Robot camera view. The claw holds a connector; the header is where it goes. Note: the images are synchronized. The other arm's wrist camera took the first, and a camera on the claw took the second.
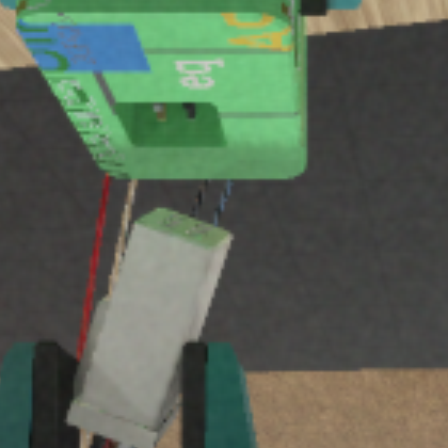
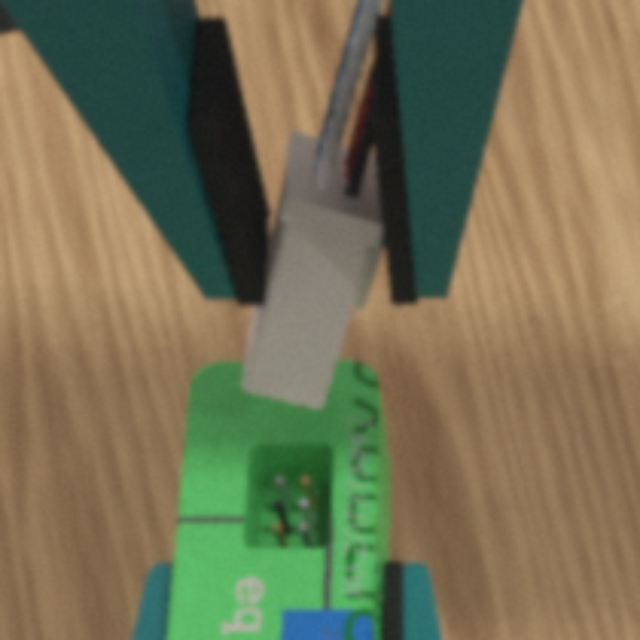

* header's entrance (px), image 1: [172, 126]
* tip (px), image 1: [186, 226]
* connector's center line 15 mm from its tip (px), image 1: [137, 378]
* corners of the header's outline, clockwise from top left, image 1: [110, 102], [215, 102], [228, 147], [133, 147]
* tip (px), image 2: [284, 370]
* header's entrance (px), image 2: [289, 495]
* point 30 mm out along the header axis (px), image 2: [227, 291]
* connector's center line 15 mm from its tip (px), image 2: [323, 222]
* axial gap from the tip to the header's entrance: 6 mm
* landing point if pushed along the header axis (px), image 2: [293, 405]
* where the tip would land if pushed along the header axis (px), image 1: [187, 163]
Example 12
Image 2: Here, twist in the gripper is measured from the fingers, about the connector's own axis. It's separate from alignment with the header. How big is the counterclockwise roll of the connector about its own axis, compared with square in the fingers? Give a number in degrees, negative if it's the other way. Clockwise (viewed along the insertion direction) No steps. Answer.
+4
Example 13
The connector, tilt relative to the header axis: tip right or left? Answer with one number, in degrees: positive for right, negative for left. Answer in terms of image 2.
-25
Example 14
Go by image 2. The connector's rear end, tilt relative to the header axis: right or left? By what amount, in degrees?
right, 25°
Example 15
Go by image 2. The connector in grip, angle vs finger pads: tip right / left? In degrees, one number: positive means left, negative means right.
+20
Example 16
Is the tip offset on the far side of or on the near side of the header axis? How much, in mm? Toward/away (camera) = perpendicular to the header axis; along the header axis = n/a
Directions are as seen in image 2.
far side, 9 mm
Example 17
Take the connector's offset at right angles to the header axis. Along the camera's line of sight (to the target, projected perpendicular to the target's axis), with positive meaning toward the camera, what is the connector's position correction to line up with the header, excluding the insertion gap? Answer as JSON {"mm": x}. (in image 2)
{"mm": 9}
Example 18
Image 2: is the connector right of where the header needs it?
yes
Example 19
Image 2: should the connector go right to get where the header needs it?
no
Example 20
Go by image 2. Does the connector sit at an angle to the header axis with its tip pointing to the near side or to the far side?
near side
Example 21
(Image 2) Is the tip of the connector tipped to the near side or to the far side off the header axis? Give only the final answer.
near side
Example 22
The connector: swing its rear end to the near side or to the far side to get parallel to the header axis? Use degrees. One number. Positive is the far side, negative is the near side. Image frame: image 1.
-26
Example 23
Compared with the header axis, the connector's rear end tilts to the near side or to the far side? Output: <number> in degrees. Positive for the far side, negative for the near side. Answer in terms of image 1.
+26
